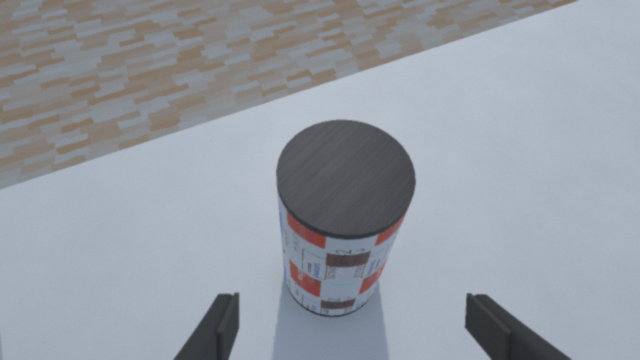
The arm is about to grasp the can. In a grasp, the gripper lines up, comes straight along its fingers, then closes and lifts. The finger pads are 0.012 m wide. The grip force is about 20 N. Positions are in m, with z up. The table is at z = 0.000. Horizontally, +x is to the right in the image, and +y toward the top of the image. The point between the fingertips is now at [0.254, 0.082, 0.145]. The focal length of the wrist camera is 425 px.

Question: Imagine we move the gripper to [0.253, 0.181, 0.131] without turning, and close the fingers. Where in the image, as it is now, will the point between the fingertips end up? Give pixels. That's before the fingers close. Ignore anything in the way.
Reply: [339, 116]

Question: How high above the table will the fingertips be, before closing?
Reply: 0.131 m

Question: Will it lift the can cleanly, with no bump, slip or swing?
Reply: No.
